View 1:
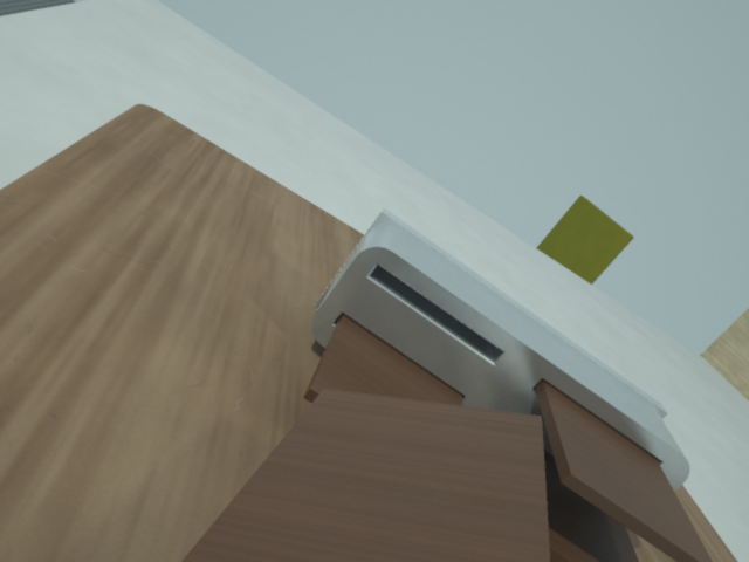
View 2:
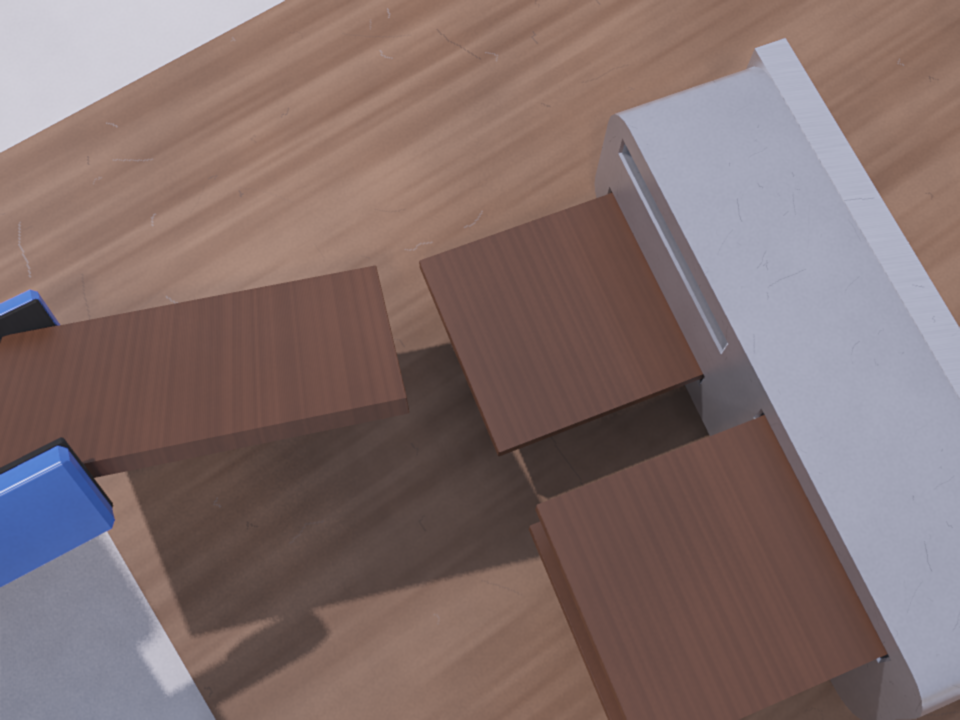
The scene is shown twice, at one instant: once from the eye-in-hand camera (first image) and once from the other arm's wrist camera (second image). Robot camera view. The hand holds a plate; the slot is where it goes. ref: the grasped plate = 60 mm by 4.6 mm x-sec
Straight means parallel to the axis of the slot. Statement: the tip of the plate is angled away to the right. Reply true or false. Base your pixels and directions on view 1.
true
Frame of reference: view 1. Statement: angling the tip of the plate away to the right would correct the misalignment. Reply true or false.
false
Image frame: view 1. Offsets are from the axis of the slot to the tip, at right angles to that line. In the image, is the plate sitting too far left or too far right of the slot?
Left
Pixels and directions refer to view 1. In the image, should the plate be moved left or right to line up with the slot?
Right
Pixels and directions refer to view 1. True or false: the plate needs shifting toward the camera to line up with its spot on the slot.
False
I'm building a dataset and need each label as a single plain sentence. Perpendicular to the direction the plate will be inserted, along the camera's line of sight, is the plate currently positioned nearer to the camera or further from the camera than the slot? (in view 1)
It is positioned nearer to the camera.
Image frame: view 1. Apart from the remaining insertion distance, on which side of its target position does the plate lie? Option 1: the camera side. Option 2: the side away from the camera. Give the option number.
1
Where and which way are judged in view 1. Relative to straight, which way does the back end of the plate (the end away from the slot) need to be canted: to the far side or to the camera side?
Far side
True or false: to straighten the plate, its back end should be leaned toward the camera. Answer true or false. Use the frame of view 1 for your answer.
false
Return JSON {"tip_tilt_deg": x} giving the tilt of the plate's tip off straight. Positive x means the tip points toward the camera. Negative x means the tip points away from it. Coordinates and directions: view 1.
{"tip_tilt_deg": -5.5}
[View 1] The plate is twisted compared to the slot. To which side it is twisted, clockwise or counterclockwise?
Counterclockwise
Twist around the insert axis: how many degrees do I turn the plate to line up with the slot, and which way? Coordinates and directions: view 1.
33.9°, clockwise
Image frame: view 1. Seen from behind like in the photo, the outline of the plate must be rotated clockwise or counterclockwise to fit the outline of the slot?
clockwise
